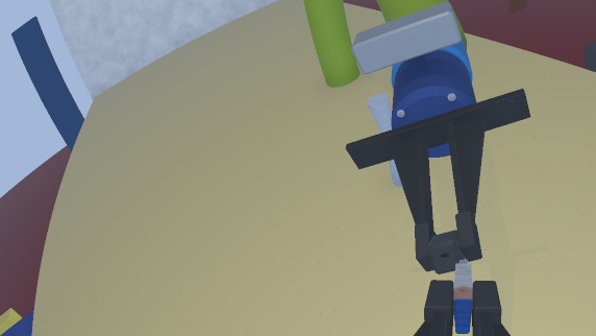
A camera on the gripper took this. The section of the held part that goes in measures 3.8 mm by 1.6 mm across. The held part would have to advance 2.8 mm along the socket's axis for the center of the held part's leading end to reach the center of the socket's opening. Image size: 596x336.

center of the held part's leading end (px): [463, 261]
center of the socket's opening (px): [444, 255]
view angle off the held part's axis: 20°
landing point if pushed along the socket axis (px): [464, 258]
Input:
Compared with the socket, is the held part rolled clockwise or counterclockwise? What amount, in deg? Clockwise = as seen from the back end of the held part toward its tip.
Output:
Hard to tell from this view: probably between 33° clockwise and 1° clockwise. A closer look or another angle would help.
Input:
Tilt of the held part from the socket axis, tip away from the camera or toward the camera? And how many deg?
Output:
away, 4°
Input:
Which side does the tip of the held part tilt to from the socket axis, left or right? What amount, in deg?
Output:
left, 3°
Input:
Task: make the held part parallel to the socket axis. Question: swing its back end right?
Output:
no
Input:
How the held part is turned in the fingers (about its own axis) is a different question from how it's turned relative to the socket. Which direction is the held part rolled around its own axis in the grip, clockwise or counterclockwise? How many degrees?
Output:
Unclear from this view: somewhere between 21° clockwise and 11° counterclockwise. A closer look or another angle would help.
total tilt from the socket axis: 5°
